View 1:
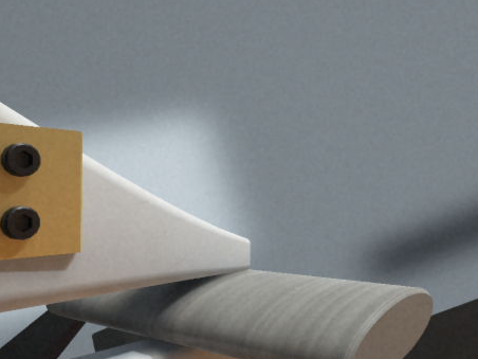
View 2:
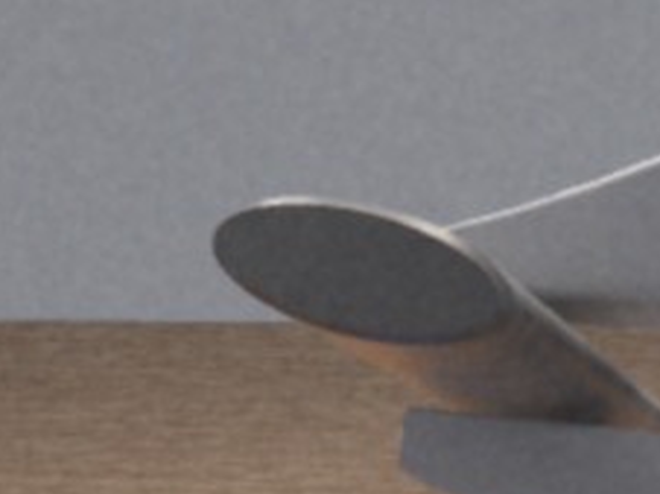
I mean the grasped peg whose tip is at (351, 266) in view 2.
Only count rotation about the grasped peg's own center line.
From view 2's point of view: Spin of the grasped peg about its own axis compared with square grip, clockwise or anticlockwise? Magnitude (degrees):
10 degrees clockwise
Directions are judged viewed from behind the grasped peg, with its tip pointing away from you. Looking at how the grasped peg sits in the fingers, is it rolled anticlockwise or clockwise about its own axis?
anticlockwise
